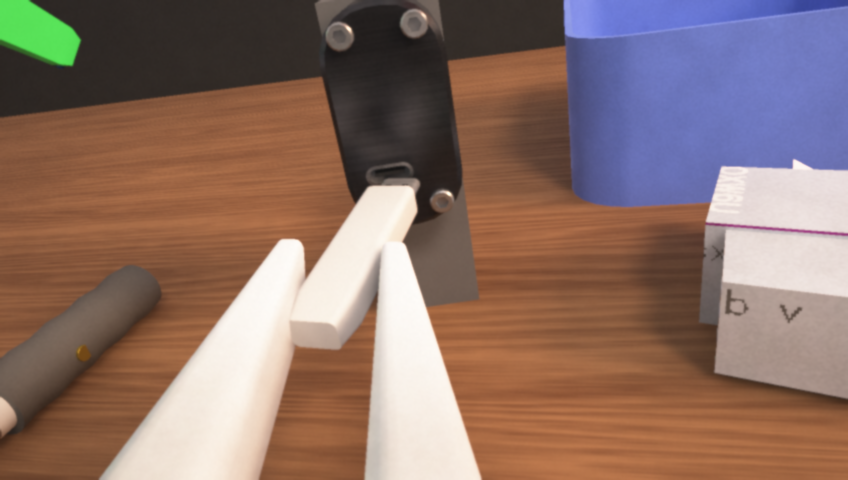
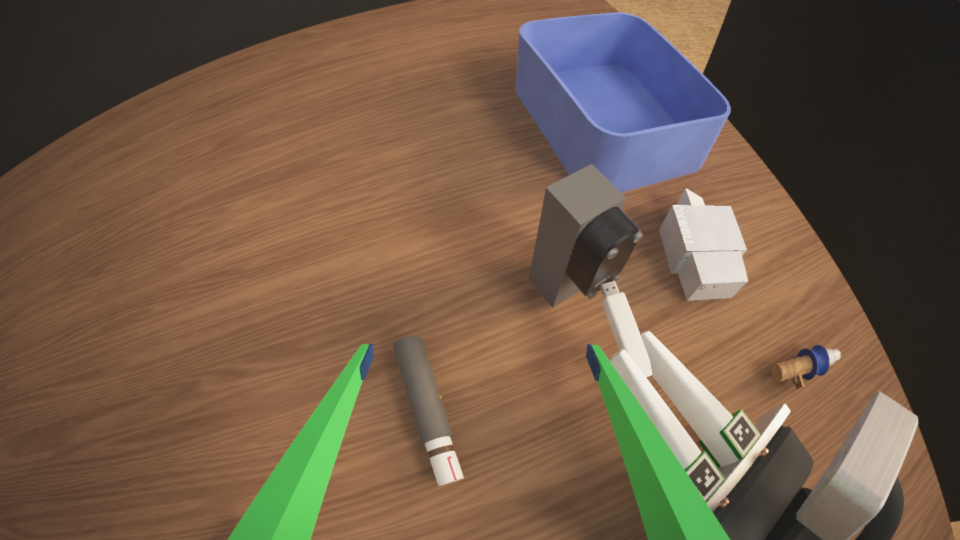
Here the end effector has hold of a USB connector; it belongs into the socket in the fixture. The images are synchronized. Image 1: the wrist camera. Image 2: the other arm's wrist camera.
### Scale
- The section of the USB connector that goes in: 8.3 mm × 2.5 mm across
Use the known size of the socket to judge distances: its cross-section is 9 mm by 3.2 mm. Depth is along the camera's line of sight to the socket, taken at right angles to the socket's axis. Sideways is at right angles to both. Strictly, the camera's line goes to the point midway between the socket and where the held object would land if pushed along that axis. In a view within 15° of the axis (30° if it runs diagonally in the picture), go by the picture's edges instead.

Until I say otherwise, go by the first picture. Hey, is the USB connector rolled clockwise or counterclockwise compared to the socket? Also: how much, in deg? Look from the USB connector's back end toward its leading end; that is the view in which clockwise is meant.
Clockwise, 1°

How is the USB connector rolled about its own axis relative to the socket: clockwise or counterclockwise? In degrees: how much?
Clockwise, 1°

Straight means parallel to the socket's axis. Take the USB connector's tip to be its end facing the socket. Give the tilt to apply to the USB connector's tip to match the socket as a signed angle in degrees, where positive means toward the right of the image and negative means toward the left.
-15°

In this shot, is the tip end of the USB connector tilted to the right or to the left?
It's tilted to the right.

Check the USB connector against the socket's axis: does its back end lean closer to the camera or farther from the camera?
Farther

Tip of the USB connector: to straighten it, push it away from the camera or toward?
Away

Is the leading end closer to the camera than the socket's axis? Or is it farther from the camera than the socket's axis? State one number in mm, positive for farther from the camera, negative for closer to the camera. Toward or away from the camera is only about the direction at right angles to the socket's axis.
1.2

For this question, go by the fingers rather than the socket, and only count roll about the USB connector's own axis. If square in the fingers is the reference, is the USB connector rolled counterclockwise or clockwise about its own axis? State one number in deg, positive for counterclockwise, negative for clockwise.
12
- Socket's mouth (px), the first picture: (389, 174)
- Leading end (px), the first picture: (401, 183)
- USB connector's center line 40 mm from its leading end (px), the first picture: (332, 303)
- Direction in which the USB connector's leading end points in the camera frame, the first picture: [0.25, -0.56, 0.79]
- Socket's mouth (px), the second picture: (602, 281)
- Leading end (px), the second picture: (607, 283)
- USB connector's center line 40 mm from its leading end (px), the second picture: (637, 363)
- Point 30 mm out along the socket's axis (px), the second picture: (643, 330)
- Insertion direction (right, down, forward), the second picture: [-0.55, -0.73, 0.41]
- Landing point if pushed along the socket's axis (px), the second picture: (604, 280)
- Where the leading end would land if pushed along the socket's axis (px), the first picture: (402, 180)
